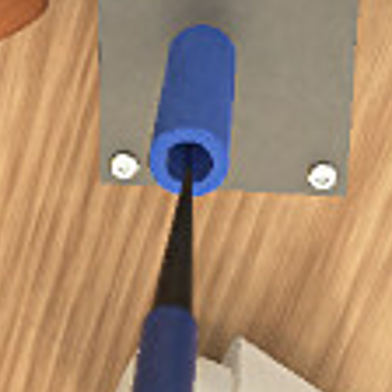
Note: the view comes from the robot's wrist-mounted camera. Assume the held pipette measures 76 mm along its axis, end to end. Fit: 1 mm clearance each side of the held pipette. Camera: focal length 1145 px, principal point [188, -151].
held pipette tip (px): [189, 168]
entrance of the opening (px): [188, 162]
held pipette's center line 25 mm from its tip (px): [178, 261]
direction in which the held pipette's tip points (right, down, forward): [0.06, -0.28, 0.96]
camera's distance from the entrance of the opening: 20.8 cm
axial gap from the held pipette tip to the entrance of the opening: 0.6 cm
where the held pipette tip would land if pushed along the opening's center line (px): [191, 149]
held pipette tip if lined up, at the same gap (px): [186, 182]
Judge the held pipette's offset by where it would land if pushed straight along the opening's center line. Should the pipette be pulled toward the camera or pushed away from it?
pushed
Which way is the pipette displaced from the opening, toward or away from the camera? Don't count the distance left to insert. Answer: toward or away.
toward
